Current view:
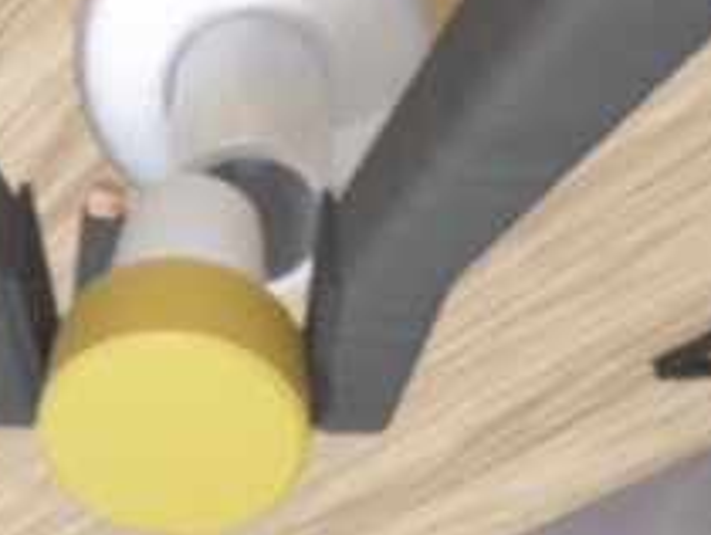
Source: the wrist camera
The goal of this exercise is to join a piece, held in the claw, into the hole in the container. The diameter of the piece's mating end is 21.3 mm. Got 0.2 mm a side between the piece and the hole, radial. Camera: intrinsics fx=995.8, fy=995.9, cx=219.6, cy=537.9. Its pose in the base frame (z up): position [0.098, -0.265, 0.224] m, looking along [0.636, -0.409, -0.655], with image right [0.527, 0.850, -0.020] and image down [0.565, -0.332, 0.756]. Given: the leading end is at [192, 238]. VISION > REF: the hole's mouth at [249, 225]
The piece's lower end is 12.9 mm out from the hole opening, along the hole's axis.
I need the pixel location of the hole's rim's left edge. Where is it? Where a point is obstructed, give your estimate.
[176, 222]
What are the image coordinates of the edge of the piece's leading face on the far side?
[192, 297]
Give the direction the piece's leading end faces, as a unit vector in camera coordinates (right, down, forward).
[0.03, -0.75, 0.66]
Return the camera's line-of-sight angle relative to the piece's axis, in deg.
32.0°
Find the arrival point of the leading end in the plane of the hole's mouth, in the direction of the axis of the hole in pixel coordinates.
[196, 189]
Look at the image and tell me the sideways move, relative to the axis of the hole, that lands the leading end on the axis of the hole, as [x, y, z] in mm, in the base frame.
[9.0, 3.7, 0.0]
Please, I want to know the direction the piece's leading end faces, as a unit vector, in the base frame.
[0.02, 0.01, -1.00]
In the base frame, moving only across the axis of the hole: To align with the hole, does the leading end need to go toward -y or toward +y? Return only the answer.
+y
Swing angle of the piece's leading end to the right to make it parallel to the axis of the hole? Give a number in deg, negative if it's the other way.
-0.8
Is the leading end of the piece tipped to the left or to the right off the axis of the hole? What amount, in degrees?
right, 0.8°
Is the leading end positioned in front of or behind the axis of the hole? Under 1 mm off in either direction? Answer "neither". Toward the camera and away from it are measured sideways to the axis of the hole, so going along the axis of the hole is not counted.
in front
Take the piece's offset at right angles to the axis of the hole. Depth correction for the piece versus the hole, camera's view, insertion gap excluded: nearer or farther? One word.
farther
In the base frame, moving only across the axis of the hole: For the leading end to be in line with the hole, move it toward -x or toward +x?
+x
